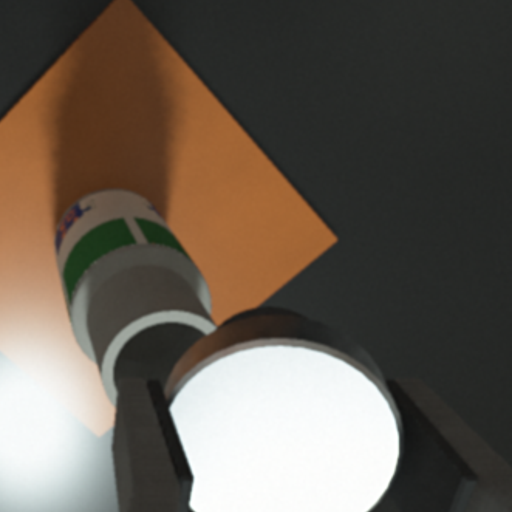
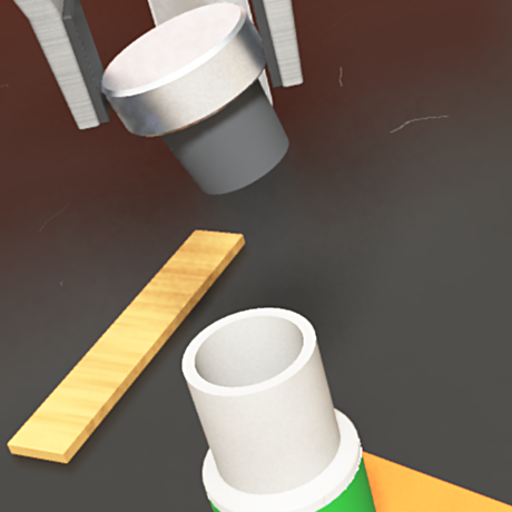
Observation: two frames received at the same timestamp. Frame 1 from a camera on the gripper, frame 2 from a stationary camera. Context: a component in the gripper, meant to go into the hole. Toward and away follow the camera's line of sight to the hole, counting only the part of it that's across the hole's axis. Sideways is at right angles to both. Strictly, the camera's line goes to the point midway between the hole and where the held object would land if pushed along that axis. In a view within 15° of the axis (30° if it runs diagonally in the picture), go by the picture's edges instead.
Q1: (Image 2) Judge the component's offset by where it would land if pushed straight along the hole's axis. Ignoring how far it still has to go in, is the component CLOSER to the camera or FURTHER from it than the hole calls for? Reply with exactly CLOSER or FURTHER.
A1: FURTHER
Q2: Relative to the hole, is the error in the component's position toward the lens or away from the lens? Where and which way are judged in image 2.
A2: Away from the lens
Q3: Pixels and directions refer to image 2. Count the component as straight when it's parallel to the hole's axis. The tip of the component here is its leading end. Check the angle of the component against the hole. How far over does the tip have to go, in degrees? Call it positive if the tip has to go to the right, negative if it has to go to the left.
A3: -15°
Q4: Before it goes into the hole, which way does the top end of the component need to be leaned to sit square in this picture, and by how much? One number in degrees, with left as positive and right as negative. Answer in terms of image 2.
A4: -15°
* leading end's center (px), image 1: (265, 364)
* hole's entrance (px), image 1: (166, 370)
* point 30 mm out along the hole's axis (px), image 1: (192, 429)
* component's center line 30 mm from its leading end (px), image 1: (273, 432)
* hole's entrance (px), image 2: (249, 350)
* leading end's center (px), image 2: (243, 162)
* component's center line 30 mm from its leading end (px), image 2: (183, 65)
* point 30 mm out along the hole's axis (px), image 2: (221, 256)
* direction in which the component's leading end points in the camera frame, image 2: [0.38, 0.74, 0.55]
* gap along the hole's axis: 41.7 mm
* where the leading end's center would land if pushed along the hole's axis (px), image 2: (278, 291)
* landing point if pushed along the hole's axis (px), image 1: (213, 291)
